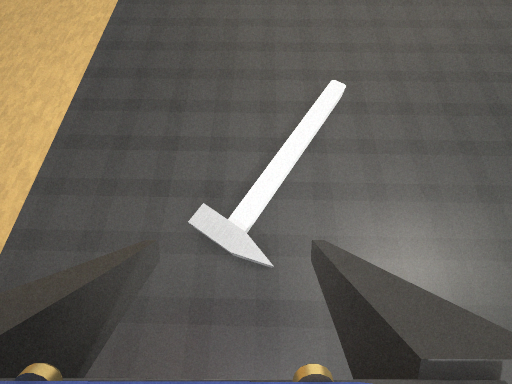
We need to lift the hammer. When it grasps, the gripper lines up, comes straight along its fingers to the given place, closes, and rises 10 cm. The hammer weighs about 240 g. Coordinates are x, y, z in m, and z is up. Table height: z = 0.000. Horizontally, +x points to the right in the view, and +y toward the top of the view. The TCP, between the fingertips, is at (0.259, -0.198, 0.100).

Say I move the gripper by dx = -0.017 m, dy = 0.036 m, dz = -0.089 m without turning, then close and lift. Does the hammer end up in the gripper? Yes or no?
Yes
